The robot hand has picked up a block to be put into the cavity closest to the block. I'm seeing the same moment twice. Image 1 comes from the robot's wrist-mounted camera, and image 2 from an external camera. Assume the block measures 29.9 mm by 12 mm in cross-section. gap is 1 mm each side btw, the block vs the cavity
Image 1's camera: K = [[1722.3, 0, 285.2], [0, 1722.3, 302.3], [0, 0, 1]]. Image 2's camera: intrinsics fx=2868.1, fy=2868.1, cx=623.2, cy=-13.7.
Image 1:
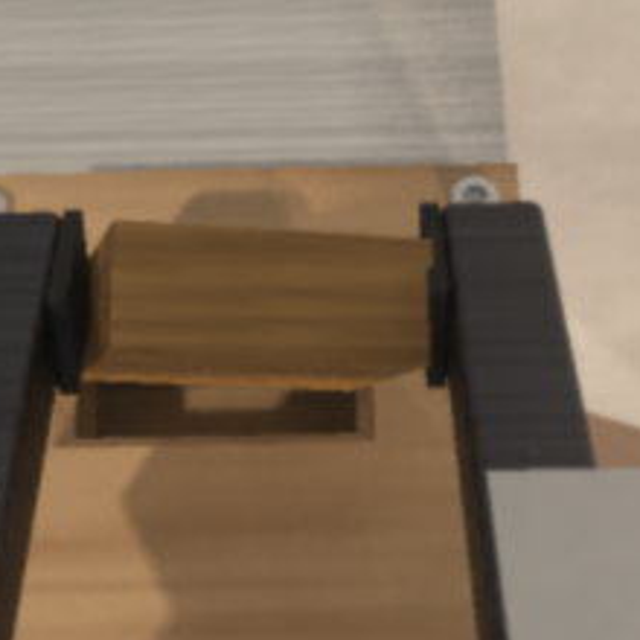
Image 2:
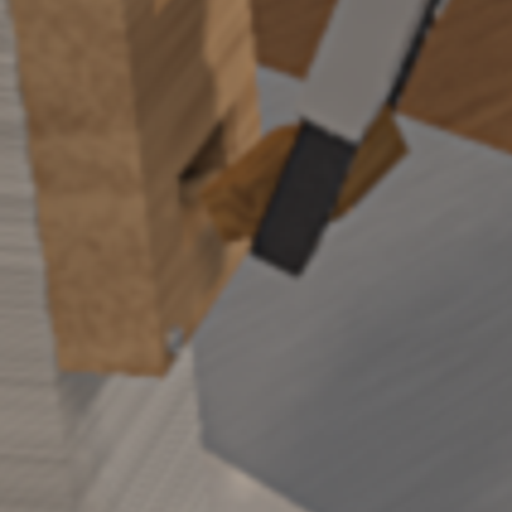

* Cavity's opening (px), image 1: (215, 372)
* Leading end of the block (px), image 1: (217, 330)
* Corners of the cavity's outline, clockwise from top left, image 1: (77, 321), (354, 315), (357, 426), (71, 431)
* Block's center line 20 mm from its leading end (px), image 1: (251, 308)
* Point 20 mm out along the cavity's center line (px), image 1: (202, 286)
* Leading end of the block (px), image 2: (248, 185)
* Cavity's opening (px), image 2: (209, 177)
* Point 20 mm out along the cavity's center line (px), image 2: (301, 182)
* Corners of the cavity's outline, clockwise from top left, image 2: (231, 114), (236, 172), (187, 241), (181, 181)
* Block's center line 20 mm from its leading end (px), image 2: (322, 168)
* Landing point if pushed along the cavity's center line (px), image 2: (209, 182)
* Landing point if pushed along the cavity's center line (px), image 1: (222, 365)
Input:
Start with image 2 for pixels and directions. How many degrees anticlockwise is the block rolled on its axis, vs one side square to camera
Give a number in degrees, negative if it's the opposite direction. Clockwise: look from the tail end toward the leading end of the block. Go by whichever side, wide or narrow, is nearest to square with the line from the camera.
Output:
+20
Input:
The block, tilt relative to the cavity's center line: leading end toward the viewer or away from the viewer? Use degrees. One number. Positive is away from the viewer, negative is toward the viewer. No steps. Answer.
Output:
+22
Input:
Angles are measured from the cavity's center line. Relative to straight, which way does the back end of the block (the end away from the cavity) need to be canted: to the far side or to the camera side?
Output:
Far side
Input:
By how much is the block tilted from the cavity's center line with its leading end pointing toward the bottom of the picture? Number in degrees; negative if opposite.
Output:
+12
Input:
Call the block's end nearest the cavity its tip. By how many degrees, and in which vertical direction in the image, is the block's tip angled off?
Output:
12° down
